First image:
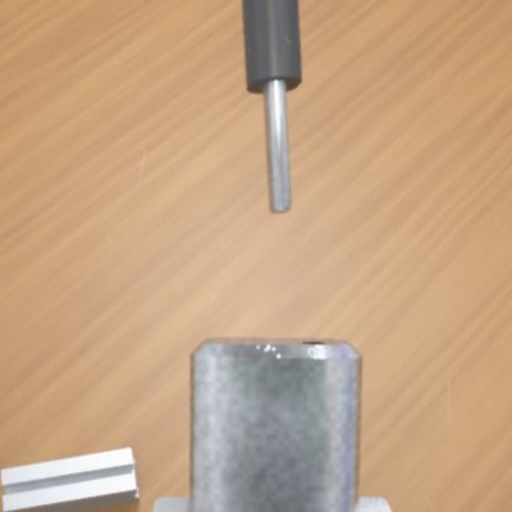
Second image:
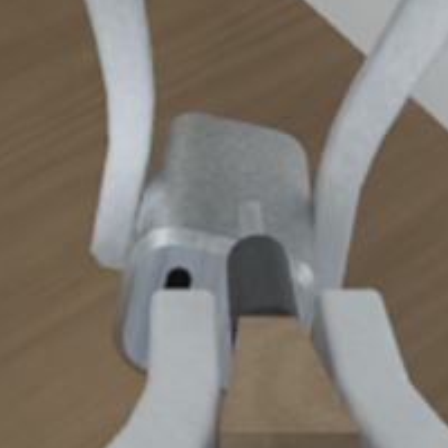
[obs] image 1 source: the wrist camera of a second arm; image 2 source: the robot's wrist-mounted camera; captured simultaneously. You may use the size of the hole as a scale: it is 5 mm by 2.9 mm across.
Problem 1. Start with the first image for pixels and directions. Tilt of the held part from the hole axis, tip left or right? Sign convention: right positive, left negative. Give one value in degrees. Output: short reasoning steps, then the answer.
Tip at (280, 212)
20 mm back along its center line: (271, 42)
If it were straight, that would be at (283, 41)
The difference has a component of 11.3 px left
At about 8.42 px/mm, that's 11.3 / 8.42 = 1.3 mm
Its back end leans asin(1.3 / 20) = 4° that way, so its tip points right
So: 4

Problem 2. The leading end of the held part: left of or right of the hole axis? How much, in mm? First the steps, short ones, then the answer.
Tip at (280, 212), hole at (313, 342)
Gap along the axis ≈ 16.9 mm
Pushed straight in, it lands at (278, 351)
Its miss has a component of 34.9 px left
Scale that way ≈ 7.49 px/mm
Offset = 34.9 / 7.49 = 4.7 mm
So: left, 4.7 mm

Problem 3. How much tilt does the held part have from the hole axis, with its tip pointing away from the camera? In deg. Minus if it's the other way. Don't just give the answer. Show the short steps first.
Tip at (280, 212)
20 mm back along its center line: (271, 42)
If it were straight, that would be at (283, 41)
The difference has a component of 0.2 px away from the camera
At about 2.63 px/mm, that's 0.2 / 2.63 = 0.1 mm
Its back end leans asin(0.1 / 20) = 0° that way
So: 0

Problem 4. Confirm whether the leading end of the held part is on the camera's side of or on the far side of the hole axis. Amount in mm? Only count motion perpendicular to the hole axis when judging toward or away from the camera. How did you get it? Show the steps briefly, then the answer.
The first image: tip at (280, 212), hole at (313, 342)
The second image: tip at (249, 216), hole at (177, 287)
Let g be the gap along the axis, d the offset away from the first image's camera, and s the offset to the right in the first image
s ≈ -4.7 mm
In the first image it looks 15.8 mm out along the axis: 1.0 g + 0.06 d = 15.8
In the second image it looks -9.0 mm out along the axis: 0.4 g + 0.91 d - 0.11 s = -9.0
Solving: g = 16.9 mm, d = -17.9 mm
So: camera's side, 17.9 mm

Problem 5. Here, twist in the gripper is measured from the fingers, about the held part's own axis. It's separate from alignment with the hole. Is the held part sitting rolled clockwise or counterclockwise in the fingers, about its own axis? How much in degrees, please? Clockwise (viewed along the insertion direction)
0°
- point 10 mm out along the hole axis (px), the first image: (314, 273)
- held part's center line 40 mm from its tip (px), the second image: (273, 394)
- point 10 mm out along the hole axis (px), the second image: (171, 320)
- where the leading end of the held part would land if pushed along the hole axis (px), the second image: (251, 167)

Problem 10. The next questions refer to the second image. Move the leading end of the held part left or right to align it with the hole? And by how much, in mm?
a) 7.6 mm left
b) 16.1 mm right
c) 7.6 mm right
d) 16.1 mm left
a

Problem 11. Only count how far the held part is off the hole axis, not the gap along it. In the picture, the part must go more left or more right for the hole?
More left
